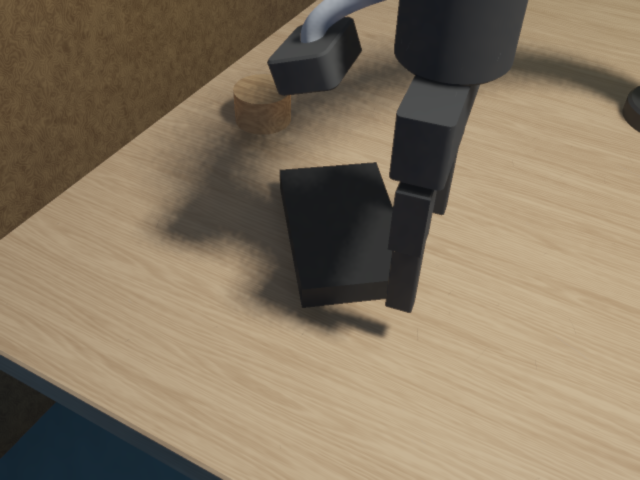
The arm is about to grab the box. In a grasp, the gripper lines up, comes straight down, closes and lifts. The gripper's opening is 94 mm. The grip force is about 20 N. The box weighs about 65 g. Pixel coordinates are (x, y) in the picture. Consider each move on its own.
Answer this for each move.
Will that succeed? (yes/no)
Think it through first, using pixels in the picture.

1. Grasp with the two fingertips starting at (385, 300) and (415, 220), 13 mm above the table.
Way in: clear.
The fingers overlap it by 8 mm from their tips.
They meet a corner or a slope.
That's too steep for friction to hold.
Answer: no

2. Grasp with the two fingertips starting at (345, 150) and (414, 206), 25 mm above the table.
Way in: clear.
Between the pads: nothing. They close 5 mm short of it.
Answer: no
